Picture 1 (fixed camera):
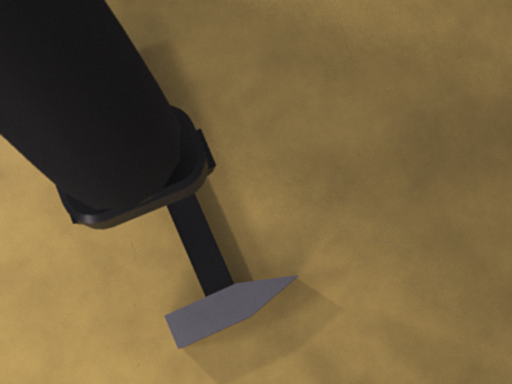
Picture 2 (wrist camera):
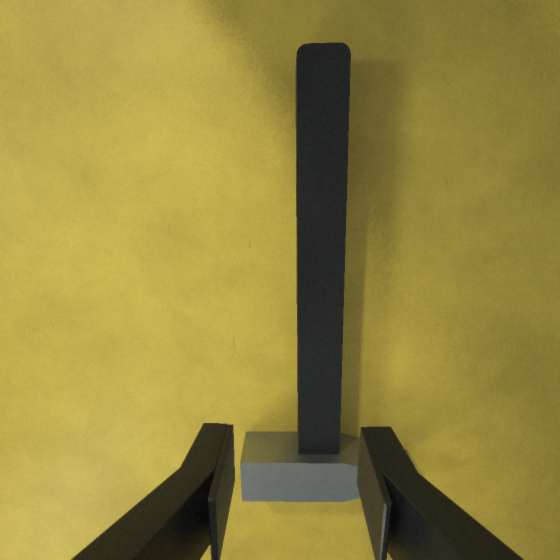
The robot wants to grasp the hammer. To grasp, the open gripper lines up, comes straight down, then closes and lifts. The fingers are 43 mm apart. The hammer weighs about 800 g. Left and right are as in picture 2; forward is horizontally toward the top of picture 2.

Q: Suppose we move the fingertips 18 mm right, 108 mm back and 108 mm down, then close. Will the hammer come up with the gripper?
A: No.
